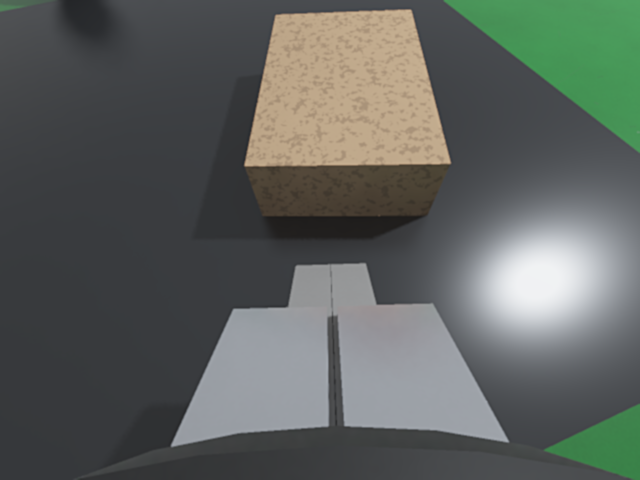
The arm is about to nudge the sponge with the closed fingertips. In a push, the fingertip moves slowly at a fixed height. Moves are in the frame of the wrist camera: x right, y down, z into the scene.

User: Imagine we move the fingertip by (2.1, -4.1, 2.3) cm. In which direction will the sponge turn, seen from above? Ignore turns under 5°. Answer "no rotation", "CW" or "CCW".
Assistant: CCW

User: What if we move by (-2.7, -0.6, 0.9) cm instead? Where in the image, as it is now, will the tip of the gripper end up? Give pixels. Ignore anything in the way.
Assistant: (250, 260)
